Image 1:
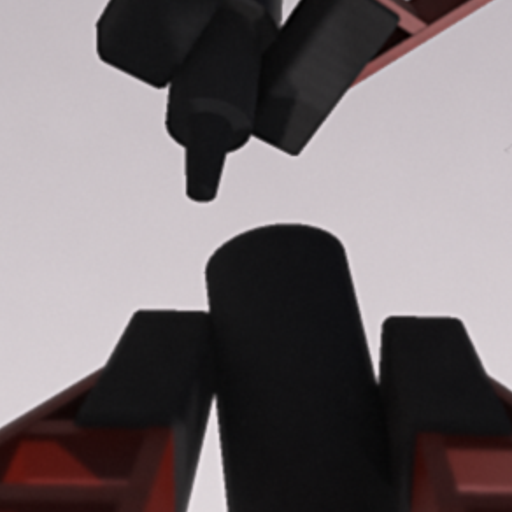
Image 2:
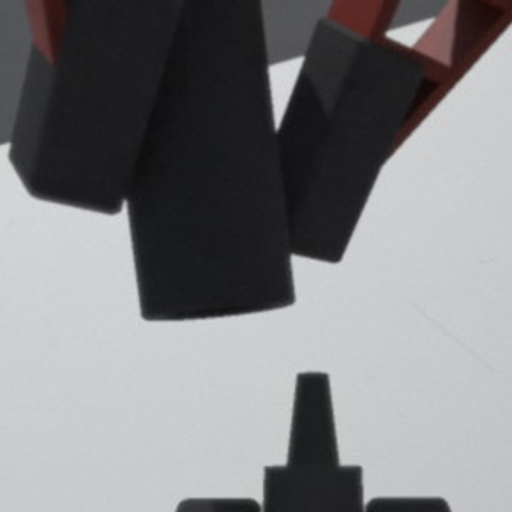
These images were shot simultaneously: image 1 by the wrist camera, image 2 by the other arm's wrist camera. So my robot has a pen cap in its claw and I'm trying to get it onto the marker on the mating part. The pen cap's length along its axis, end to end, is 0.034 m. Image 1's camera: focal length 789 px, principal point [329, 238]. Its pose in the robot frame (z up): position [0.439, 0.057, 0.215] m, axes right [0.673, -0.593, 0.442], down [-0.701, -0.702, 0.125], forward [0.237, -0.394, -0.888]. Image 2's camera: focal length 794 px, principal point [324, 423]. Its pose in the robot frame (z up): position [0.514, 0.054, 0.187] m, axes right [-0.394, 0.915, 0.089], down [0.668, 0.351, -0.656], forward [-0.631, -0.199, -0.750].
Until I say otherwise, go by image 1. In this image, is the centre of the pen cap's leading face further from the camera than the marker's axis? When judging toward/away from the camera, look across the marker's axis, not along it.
Yes
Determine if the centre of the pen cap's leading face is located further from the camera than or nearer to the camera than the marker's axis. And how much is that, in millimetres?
4.0 mm further
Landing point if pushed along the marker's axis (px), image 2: [219, 372]
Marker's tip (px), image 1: [201, 193]
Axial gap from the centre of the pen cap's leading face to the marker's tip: 6.7 mm
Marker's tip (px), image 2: [312, 374]
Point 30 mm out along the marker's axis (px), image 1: [172, 442]
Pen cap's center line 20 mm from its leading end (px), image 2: [196, 127]
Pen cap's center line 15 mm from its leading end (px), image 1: [295, 378]
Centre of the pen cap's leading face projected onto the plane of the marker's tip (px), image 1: [278, 219]
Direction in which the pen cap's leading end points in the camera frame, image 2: [0.11, 0.99, 0.07]
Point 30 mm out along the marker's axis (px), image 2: [311, 115]
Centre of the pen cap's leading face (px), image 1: [275, 265]
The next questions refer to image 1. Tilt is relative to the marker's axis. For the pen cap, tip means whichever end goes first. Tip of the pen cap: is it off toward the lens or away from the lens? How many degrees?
Away from the lens, 5°
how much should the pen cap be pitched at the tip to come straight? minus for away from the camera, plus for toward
+5°
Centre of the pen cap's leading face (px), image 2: [219, 312]
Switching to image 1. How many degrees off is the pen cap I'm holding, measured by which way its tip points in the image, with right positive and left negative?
-10°
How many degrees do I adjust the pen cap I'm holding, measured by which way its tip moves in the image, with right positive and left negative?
10°
